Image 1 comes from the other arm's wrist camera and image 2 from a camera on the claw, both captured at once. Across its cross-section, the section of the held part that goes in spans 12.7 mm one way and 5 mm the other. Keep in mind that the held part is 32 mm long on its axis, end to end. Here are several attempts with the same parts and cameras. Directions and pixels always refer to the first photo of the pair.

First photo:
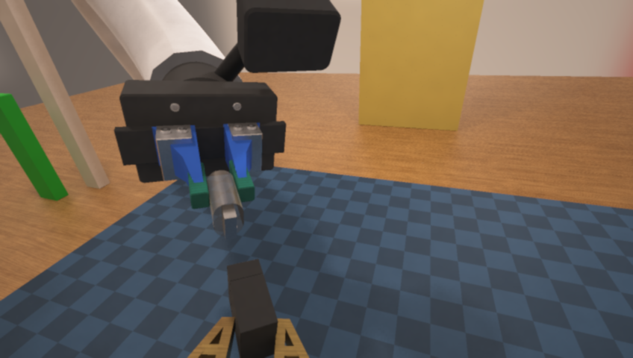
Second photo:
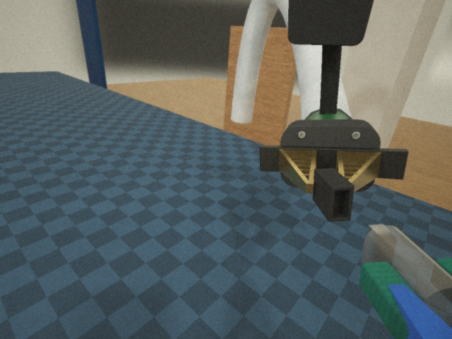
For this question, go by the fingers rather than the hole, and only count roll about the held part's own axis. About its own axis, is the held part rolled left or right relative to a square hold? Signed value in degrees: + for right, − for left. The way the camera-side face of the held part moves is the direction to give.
0
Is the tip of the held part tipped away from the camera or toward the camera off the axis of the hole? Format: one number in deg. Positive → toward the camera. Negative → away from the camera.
0
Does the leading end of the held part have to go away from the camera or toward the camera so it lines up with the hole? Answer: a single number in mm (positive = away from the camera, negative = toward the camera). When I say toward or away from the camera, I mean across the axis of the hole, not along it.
0.0
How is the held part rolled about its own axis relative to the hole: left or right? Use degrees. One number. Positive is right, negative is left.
0

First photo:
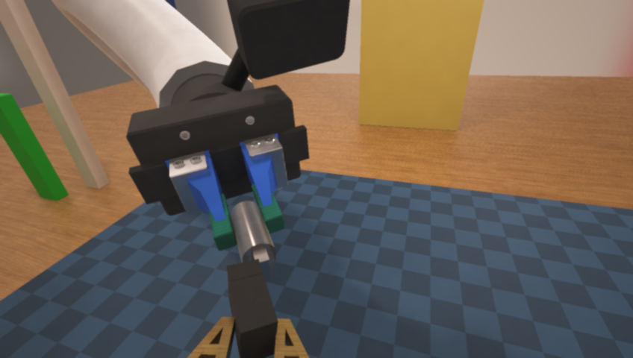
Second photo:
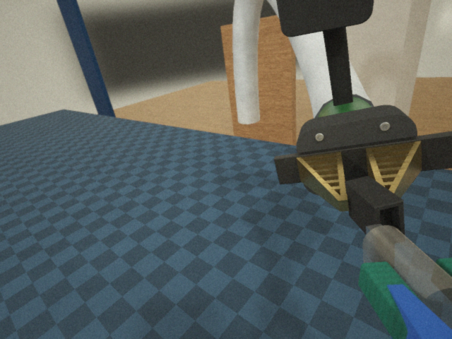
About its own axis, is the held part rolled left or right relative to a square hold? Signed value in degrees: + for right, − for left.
+8
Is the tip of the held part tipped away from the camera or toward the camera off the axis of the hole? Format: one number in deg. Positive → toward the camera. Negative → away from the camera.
0
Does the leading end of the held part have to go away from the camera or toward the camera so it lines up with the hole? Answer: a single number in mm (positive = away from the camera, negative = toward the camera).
-3.5
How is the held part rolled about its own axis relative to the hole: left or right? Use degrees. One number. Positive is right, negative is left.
-4

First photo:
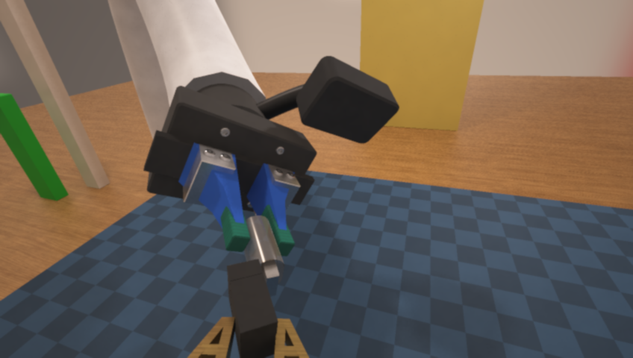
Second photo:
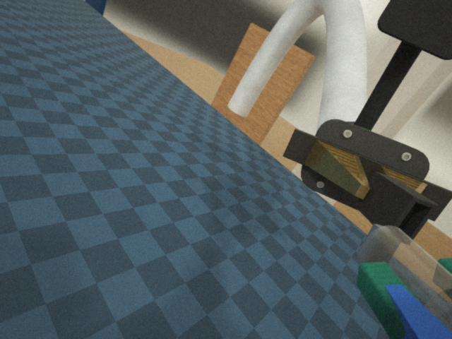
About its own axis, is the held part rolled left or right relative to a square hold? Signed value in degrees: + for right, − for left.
-20
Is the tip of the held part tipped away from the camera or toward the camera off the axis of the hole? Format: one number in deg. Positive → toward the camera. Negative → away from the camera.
0
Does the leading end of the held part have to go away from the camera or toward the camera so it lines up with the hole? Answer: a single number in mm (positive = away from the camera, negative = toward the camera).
-12.4
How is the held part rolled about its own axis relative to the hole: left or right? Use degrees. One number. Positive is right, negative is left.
+3

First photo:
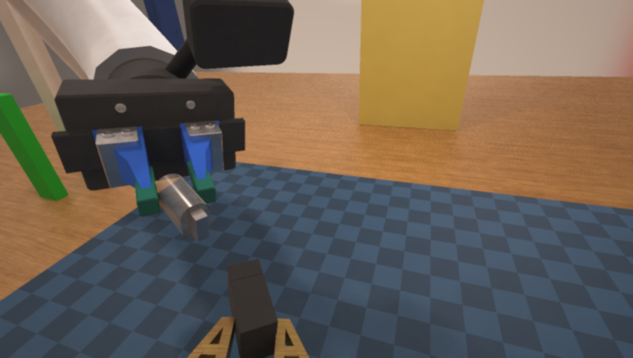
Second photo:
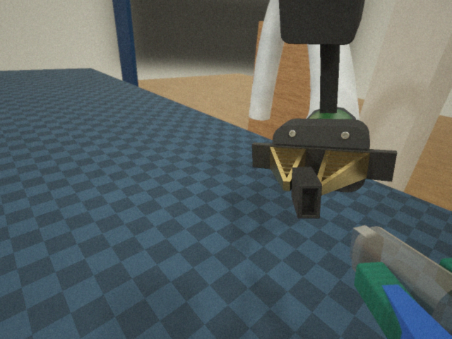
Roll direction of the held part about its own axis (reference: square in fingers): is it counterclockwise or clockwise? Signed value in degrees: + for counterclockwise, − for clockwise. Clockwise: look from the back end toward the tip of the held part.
0
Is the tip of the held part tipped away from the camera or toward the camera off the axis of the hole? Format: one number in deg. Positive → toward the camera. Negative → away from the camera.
-2
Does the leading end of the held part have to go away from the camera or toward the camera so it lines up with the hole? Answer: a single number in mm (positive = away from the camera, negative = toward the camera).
+0.6
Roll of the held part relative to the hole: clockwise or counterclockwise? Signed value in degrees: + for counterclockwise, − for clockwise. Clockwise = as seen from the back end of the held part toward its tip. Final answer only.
0

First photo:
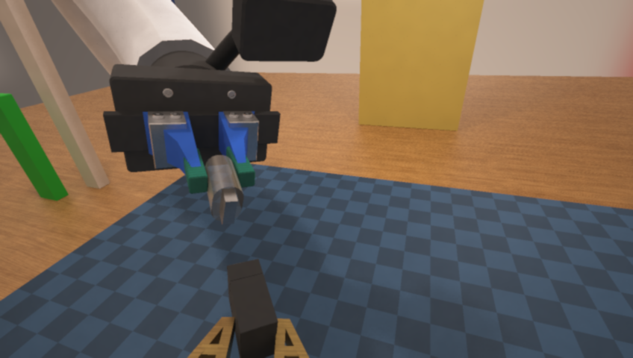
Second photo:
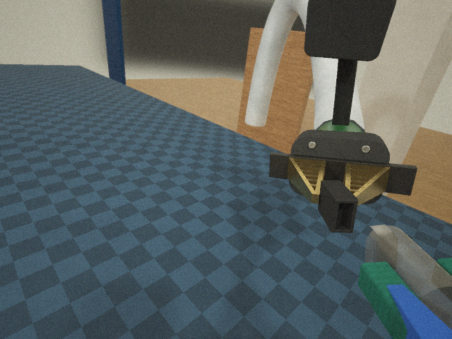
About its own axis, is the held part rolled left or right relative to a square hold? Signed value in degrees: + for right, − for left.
+6
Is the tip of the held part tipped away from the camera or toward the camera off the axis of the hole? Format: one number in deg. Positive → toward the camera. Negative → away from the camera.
-1
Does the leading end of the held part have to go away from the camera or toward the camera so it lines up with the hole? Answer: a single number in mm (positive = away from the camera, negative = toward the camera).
+7.1
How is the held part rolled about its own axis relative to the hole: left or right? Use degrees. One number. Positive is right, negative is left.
+8

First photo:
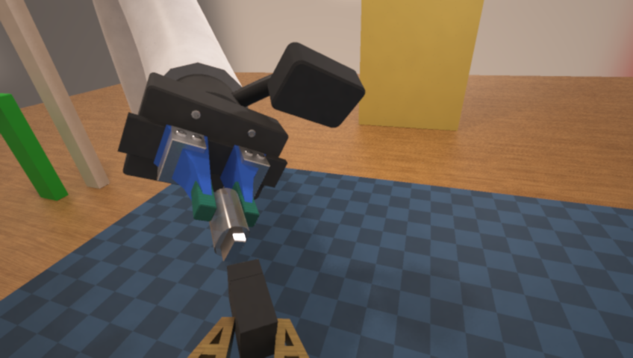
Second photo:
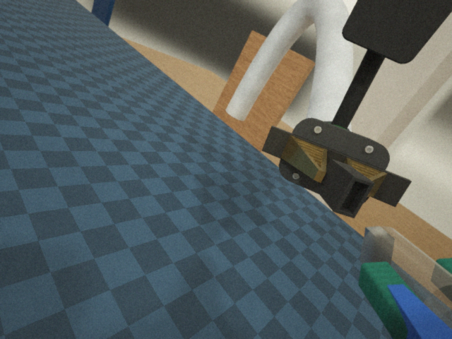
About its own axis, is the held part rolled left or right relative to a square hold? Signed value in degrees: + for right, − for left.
0
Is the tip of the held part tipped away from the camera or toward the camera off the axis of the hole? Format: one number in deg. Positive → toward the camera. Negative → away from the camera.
-3
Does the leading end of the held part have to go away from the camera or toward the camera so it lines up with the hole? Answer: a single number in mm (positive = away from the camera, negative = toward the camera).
-7.8
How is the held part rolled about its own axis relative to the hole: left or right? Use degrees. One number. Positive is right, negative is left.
+23
